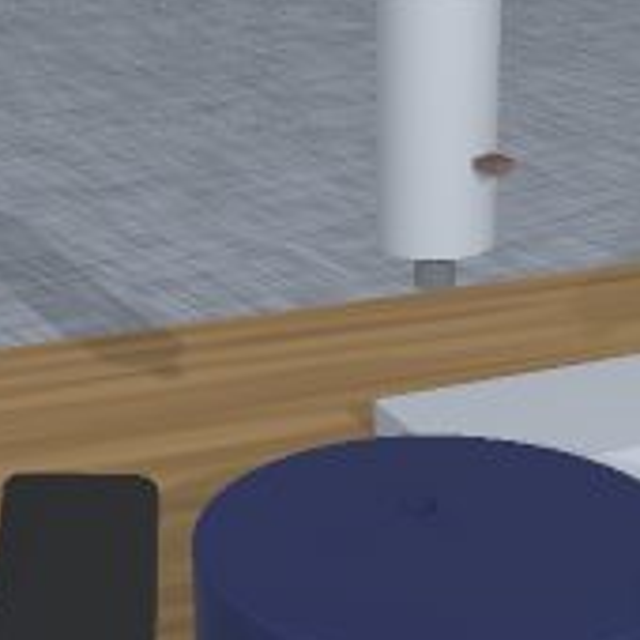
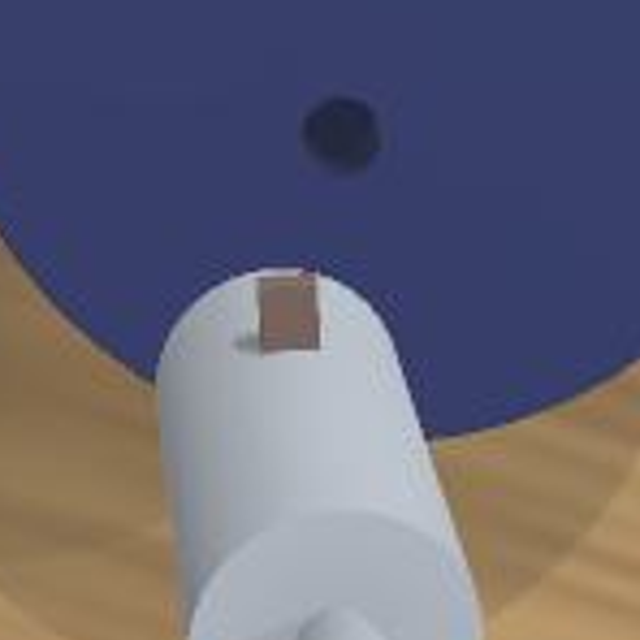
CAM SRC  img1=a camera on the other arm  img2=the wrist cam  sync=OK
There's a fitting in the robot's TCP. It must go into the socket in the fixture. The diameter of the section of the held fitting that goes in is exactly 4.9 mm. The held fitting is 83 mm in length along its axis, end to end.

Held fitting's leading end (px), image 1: [434, 284]
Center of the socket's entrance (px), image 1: [417, 505]
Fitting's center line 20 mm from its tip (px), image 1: [436, 124]
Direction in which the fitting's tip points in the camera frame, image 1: [0.03, 0.88, 0.47]
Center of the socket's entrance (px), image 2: [341, 138]
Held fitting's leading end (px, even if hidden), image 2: [269, 351]
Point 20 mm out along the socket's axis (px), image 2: [364, 242]
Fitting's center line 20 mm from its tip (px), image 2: [301, 492]
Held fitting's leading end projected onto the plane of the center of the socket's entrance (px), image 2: [251, 201]
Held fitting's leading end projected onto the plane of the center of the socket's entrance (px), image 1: [428, 481]
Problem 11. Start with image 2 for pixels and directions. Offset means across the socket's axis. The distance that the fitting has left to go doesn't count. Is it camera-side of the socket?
No.
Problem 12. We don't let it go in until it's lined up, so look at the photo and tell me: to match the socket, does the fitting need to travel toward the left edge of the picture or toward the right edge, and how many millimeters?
Toward the right edge, 6.7 mm
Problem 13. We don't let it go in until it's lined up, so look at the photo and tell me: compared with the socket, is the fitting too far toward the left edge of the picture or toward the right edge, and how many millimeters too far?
Toward the left edge, 6.7 mm
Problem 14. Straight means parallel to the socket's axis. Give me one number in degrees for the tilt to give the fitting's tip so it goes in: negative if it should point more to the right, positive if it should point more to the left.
-2°
